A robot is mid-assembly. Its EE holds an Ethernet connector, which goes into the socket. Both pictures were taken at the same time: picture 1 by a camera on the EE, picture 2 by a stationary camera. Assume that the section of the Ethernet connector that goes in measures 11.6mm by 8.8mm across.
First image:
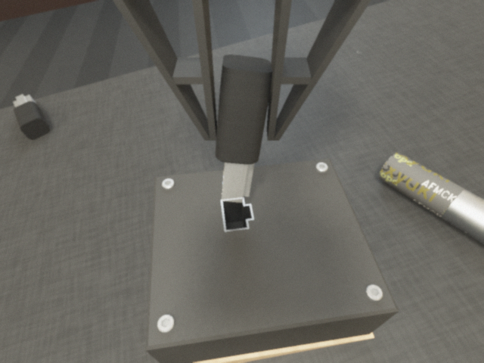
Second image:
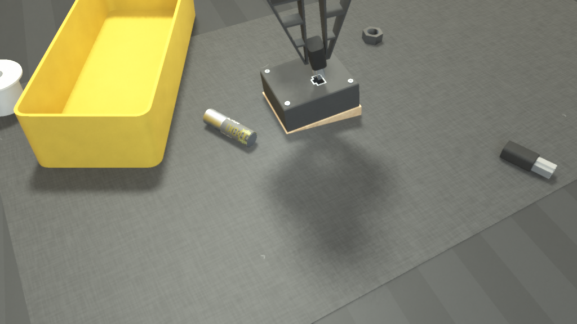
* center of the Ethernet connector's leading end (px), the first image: (232, 191)
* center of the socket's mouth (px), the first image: (234, 213)
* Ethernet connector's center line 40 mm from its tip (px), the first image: (247, 67)
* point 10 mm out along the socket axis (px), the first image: (233, 196)
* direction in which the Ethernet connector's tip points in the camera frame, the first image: [-0.11, 0.81, 0.57]
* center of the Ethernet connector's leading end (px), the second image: (319, 73)
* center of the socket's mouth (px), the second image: (318, 79)
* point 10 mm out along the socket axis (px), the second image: (318, 70)
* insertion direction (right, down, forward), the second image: [0.11, 0.66, 0.74]
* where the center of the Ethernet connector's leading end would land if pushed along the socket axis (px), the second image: (320, 81)
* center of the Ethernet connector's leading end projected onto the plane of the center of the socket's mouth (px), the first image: (232, 206)
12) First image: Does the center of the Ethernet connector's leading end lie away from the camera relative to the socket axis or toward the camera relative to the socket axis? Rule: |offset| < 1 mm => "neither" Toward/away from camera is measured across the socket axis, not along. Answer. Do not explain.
away
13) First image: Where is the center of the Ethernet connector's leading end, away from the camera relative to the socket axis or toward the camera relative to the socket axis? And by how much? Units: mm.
away, 3.0 mm
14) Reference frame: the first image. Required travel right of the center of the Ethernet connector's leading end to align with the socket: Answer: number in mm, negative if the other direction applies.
0.5
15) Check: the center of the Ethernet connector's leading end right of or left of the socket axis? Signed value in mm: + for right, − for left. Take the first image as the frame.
-0.5
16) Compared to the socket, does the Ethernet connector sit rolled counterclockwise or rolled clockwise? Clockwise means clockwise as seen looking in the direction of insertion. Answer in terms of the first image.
clockwise
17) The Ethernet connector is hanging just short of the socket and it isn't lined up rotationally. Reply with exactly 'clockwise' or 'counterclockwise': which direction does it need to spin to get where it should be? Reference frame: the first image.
counterclockwise
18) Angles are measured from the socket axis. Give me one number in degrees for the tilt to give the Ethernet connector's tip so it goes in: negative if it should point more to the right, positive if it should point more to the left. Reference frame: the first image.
-7°
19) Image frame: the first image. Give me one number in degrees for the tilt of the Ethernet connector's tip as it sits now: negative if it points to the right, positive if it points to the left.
+7°
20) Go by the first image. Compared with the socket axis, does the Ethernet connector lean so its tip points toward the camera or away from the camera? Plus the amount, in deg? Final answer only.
toward, 15°
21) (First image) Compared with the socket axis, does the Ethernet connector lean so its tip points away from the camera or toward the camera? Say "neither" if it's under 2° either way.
toward
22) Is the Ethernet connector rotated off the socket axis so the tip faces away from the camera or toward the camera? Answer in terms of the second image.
away
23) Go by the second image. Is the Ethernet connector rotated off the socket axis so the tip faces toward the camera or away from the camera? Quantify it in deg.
away, 16°
